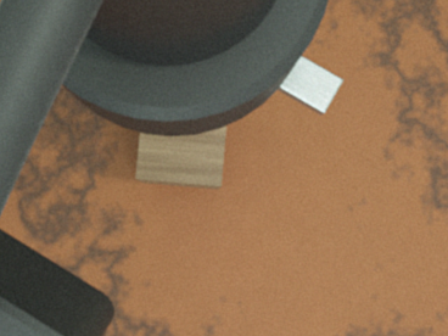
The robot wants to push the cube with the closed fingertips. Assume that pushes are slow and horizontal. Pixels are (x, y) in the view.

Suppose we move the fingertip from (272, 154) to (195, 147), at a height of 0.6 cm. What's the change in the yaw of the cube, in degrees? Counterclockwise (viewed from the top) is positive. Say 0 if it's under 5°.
0
